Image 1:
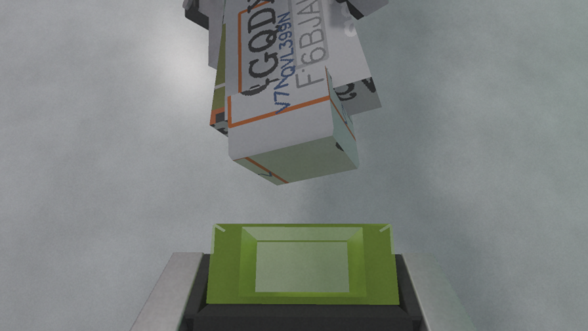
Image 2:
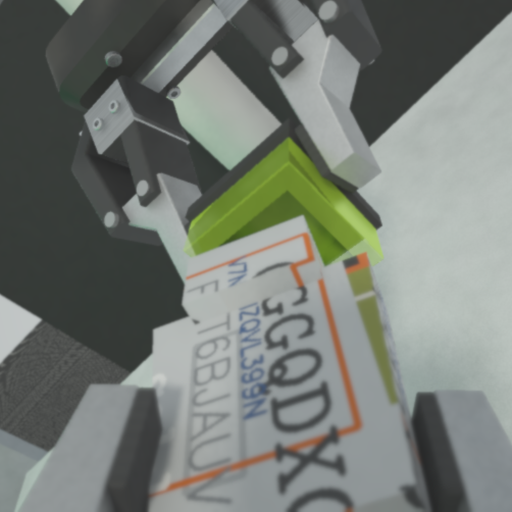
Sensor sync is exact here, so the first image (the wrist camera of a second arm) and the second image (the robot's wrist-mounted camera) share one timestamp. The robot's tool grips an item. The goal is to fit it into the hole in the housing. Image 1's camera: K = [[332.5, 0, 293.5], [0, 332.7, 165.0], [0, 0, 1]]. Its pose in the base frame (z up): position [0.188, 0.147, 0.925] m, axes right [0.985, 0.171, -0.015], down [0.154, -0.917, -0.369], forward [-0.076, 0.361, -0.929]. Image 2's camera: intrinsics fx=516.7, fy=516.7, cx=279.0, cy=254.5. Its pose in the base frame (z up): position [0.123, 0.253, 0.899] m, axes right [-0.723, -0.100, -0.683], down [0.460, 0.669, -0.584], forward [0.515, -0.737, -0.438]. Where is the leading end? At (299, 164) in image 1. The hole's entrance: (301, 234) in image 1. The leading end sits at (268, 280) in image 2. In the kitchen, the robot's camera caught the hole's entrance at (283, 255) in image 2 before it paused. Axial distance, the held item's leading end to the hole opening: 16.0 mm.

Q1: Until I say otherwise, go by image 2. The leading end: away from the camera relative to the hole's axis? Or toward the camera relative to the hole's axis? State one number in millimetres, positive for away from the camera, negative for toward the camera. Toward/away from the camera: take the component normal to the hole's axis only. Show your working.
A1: Image 2: leading end at (268, 280), hole at (283, 255)
Image 1: leading end at (299, 164), hole at (301, 234)
Let g be the gap along the axis, d the offset away from image 2's camera, and s the offset to the right in image 2
s ≈ -3.4 mm
In image 2 it looks 5.4 mm out along the axis: 0.55 g + 0.83 d + 0.02 s = 5.4
In image 1 it looks 16.5 mm out along the axis: 0.99 g - 0.09 d - 0.09 s = 16.5
Solving: g = 16.0 mm, d = -4.0 mm
Answer: -4.0
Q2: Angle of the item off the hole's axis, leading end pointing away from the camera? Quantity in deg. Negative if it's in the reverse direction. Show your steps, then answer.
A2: If it were straight, the item would be seen about 37° from end-on
It's seen about 34° from end-on
Its back end leans 37 - 34 = 3° toward the camera, so its leading end points away from the camera
Answer: 3
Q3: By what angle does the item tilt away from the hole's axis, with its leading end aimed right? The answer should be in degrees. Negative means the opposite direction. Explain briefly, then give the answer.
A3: Leading end at (268, 280)
50 mm back along its center line: (289, 498)
If it were straight, that would be at (256, 508)
The difference has a component of 32.1 px right
At about 7.7 px/mm, that's 32.1 / 7.7 = 4.2 mm
Its back end leans asin(4.2 / 50) = 5° that way, so its leading end points left
Answer: -5
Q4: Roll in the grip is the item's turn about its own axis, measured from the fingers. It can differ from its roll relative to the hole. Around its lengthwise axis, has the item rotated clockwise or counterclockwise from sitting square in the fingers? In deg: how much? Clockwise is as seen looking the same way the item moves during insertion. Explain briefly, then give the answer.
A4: Across its leading end, its midline runs from (217, 299) to (319, 261)
Square in the fingers, that would run from (212, 283) to (322, 278)
So it's rolled about 22° counterclockwise
Answer: Counterclockwise, 22°
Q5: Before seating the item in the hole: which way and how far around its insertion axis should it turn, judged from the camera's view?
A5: counterclockwise 21°
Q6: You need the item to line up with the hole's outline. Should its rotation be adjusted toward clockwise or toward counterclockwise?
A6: It should be adjusted toward counterclockwise.
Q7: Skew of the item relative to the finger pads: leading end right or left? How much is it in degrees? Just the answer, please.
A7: Left, 5°
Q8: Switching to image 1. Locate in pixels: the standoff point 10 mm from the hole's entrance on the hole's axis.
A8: (301, 194)
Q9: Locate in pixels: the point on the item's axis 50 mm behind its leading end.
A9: (284, 6)
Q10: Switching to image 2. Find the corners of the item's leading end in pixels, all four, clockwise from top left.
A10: (193, 257), (300, 216), (337, 302), (239, 337)
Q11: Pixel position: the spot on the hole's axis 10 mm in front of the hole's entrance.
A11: (283, 280)
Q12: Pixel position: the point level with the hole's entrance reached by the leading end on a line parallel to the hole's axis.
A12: (270, 240)
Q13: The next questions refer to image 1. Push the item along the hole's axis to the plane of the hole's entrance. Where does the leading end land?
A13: (300, 231)
